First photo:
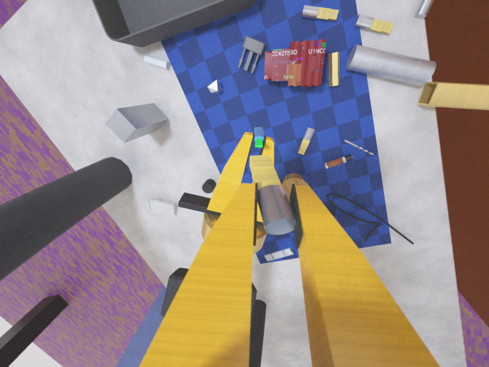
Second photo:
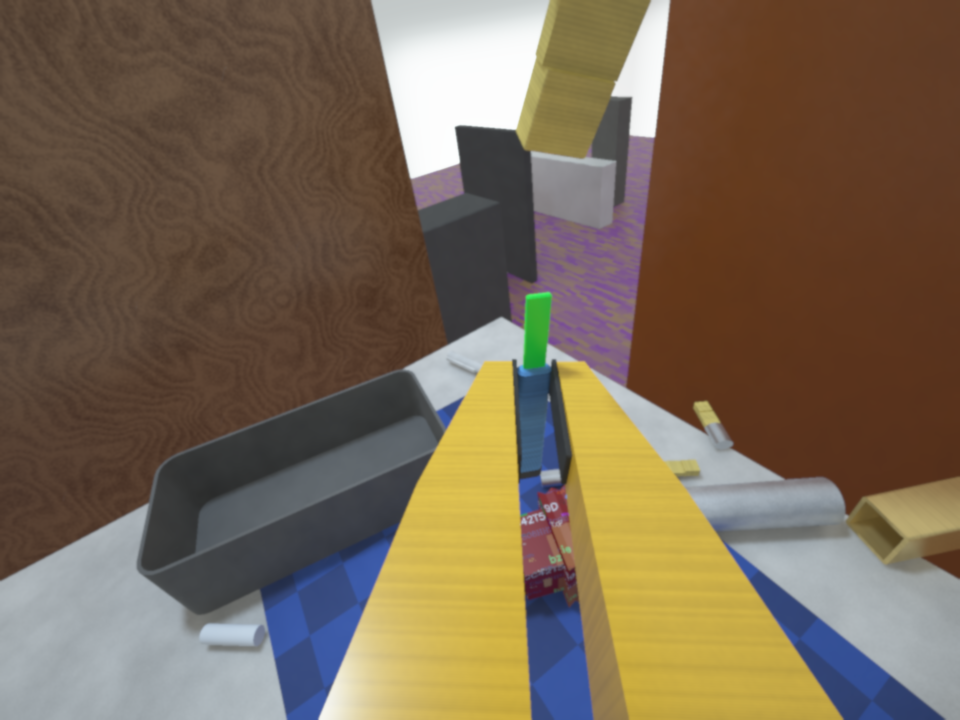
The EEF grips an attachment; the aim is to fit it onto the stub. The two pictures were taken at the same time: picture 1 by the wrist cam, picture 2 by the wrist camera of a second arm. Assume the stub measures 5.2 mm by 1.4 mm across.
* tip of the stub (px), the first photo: (259, 146)
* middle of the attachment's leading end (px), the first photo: (259, 160)
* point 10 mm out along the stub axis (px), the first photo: (259, 151)
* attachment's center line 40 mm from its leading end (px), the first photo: (277, 215)
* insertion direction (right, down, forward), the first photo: [0.07, -0.46, 0.89]
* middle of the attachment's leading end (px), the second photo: (549, 145)
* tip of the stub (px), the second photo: (539, 294)
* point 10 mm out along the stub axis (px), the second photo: (542, 246)
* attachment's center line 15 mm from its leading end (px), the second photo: (588, 31)
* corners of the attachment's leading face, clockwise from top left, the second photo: (514, 130), (573, 140), (585, 160), (523, 150)
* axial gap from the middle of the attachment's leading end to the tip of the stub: 26.9 mm
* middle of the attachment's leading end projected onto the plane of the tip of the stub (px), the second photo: (539, 294)
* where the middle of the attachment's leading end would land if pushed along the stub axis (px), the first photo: (259, 146)
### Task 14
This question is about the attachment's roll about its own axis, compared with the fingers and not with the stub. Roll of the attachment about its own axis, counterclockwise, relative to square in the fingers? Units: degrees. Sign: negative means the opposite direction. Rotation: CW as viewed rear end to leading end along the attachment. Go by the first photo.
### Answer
-2
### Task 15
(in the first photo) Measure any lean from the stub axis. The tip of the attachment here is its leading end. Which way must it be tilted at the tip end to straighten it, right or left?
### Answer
right
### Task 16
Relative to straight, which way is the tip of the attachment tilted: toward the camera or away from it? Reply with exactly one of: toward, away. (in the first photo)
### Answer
toward
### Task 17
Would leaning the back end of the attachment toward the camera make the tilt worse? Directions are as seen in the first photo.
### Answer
No
